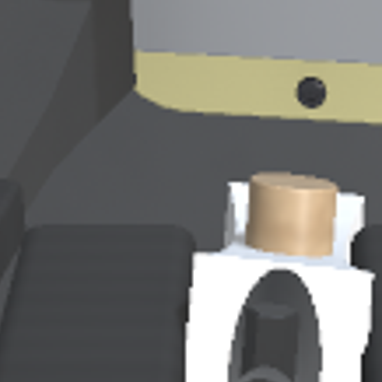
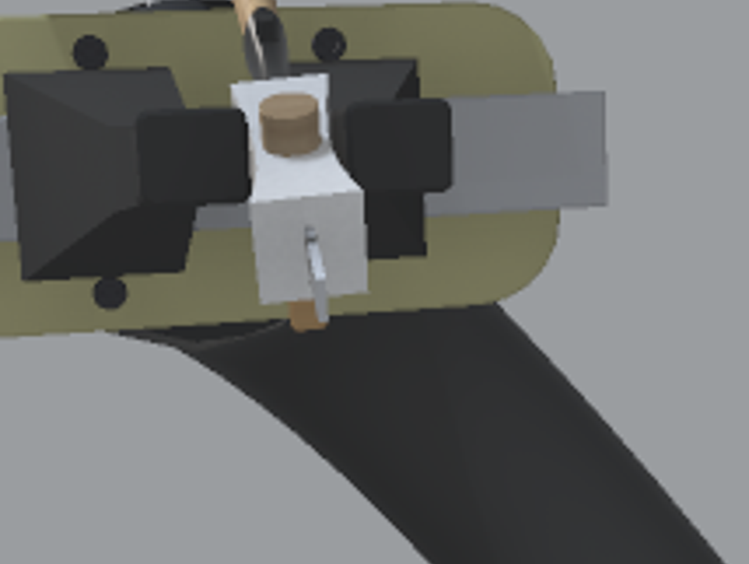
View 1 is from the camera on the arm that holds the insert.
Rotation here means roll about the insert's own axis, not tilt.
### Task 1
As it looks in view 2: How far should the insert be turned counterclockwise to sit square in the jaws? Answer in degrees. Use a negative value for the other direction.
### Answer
-5
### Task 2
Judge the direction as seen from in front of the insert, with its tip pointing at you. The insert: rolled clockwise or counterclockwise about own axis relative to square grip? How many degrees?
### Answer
Counterclockwise, 5°
